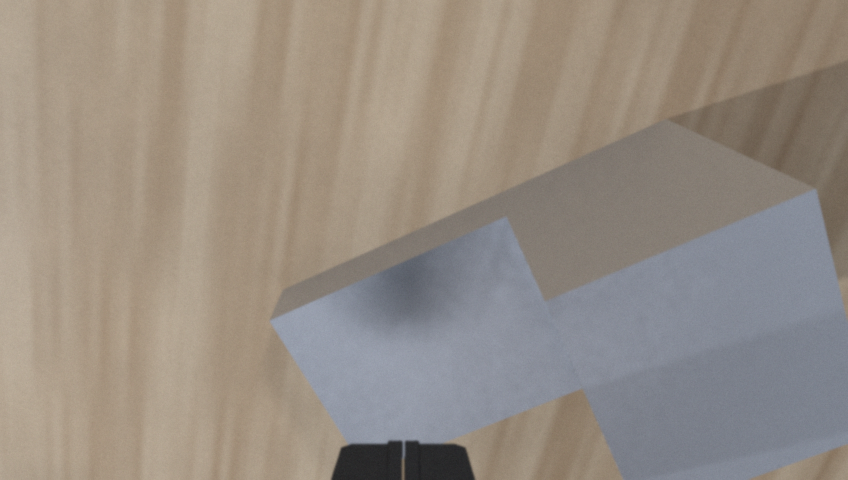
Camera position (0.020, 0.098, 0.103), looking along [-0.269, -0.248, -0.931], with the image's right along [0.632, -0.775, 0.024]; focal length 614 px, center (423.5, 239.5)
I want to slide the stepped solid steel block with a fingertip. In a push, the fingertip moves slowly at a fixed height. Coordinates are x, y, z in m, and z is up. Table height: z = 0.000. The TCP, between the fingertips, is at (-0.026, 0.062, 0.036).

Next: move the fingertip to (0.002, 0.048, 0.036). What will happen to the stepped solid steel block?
It slides along with almost no turn.

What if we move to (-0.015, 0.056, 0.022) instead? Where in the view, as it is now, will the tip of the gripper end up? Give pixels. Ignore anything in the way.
(478, 378)

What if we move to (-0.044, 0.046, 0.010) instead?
(409, 468)
